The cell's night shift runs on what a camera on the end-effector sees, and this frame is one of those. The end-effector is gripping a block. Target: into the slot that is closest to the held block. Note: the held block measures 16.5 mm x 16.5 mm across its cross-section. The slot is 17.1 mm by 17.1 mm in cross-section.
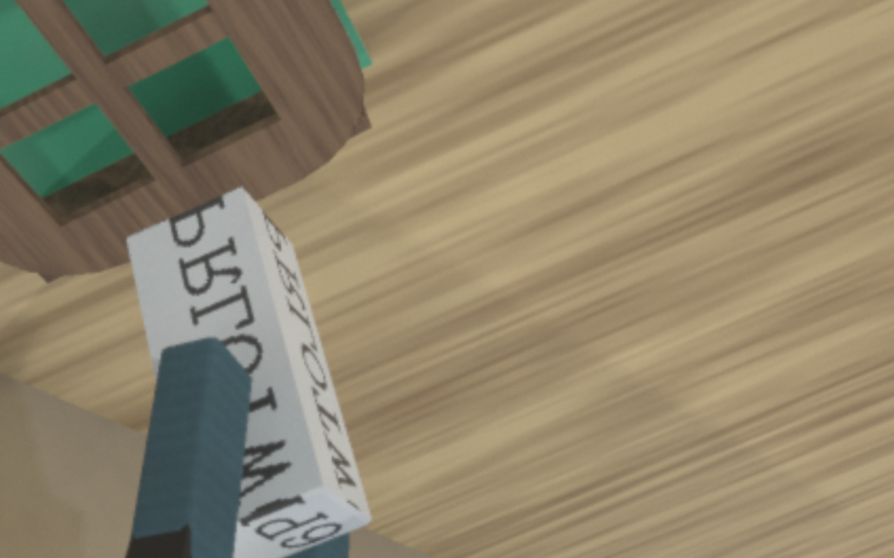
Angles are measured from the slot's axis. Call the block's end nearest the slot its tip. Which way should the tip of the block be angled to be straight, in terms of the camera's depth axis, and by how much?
Away from the camera, 14°
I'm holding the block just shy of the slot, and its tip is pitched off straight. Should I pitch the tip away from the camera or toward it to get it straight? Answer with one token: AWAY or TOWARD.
AWAY
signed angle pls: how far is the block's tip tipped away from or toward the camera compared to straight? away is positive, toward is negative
-14°
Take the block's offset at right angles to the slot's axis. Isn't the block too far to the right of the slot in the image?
No
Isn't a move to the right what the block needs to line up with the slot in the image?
Yes
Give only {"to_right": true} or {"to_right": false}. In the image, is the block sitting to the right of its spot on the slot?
{"to_right": false}
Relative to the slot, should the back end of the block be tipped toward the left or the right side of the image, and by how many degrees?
Toward the left side, 2 degrees
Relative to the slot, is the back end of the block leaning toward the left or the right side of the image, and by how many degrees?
Toward the right side, 2 degrees
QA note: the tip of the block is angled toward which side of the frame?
Left
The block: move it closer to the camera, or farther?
Closer
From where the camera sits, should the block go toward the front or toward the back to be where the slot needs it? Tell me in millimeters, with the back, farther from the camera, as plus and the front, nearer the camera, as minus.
-1.1 mm
